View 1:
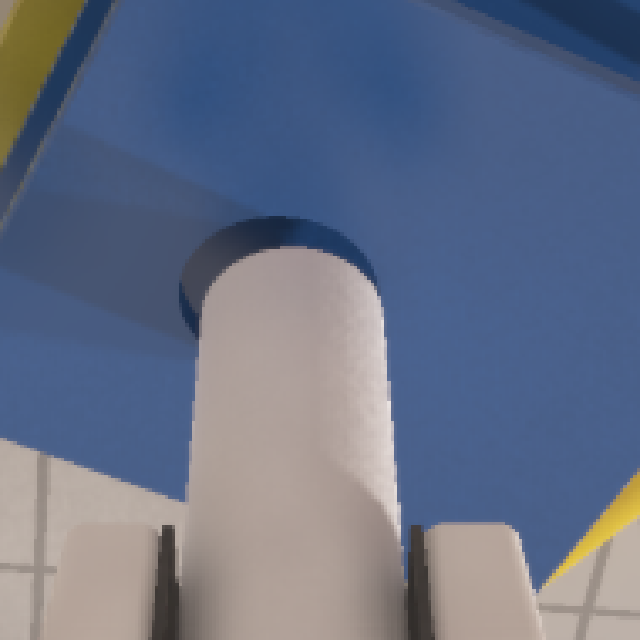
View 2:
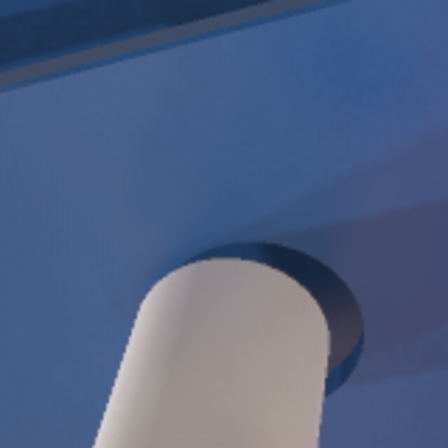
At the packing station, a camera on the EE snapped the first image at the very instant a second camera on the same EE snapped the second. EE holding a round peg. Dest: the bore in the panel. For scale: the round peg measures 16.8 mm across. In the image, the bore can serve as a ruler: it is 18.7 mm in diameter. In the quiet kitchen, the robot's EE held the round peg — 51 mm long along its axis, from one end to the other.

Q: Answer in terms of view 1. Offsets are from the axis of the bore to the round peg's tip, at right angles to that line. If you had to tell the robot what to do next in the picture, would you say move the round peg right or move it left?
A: I'd say move it left.

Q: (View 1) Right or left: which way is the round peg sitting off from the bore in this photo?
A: right

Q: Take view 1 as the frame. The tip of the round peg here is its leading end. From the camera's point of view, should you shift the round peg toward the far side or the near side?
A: The near side

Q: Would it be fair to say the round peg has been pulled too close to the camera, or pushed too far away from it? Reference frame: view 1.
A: pushed
